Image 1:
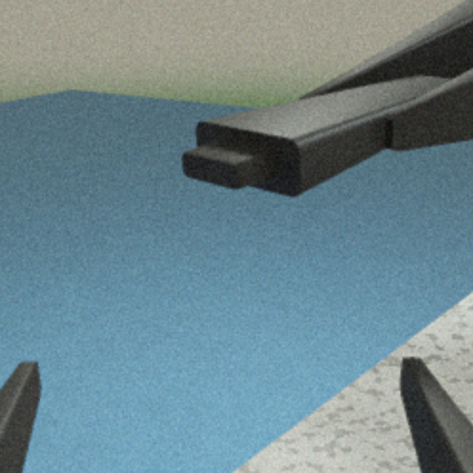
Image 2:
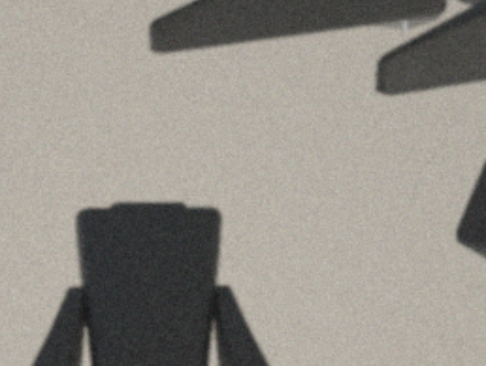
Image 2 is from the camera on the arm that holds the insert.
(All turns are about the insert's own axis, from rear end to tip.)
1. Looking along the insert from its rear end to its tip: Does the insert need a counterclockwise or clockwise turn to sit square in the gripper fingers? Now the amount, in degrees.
0°
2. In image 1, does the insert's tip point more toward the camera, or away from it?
toward
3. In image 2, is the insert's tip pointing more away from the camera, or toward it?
away
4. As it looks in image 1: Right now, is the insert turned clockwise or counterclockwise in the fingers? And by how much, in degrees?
0°
